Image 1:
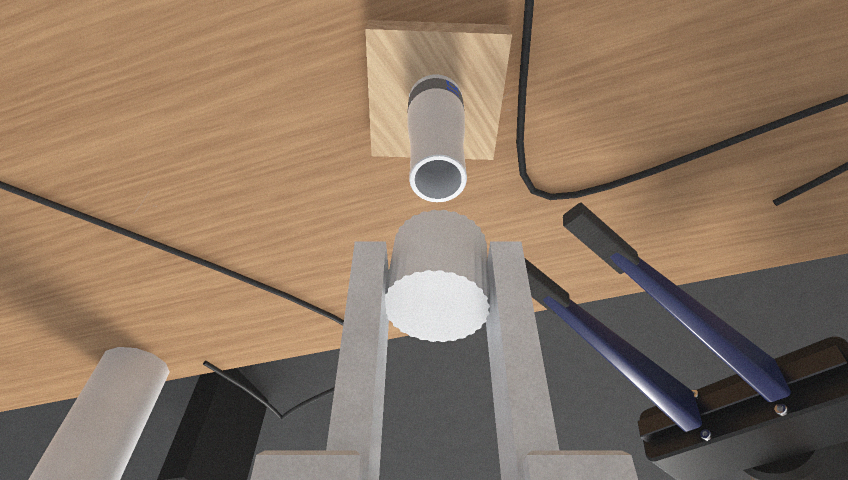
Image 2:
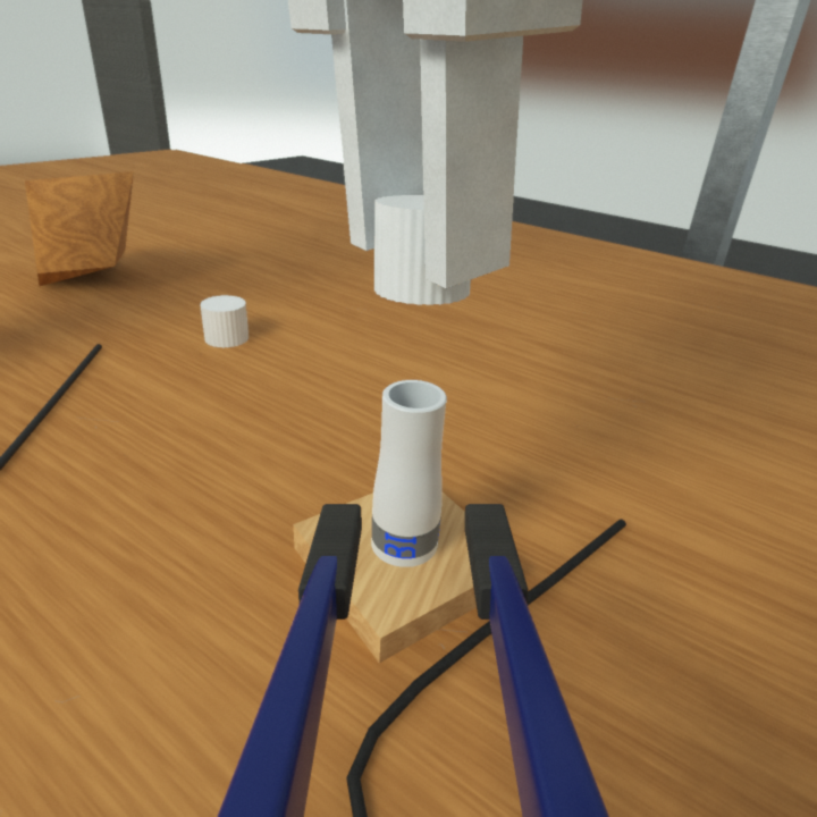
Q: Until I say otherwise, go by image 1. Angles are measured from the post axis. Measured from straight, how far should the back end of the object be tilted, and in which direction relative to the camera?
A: 2°, away from the camera

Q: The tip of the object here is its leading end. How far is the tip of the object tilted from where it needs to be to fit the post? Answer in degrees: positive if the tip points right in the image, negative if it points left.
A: +4°

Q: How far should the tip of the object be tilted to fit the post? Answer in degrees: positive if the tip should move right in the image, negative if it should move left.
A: -4°

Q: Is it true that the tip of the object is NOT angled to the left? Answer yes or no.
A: yes
